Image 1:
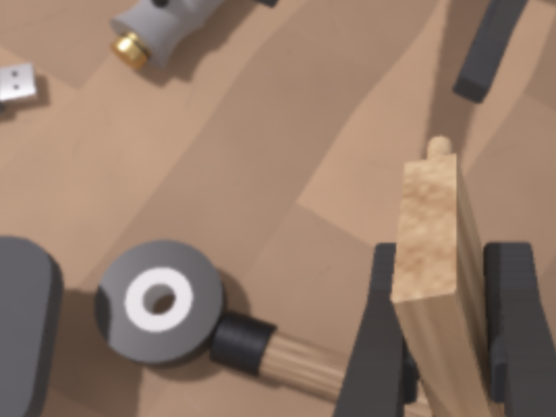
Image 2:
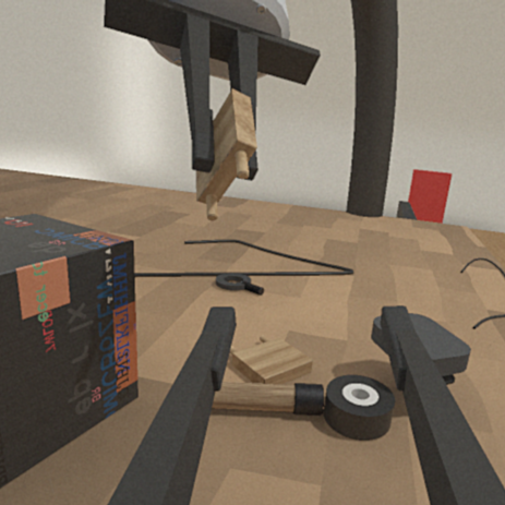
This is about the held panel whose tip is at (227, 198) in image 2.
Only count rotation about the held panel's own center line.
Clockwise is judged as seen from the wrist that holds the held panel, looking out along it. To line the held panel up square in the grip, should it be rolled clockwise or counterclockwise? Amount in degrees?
Clockwise, 13 degrees
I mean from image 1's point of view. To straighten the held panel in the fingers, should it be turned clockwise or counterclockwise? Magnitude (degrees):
Clockwise, 13 degrees
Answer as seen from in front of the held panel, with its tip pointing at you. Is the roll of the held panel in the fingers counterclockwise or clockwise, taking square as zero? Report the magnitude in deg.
Clockwise, 13 degrees
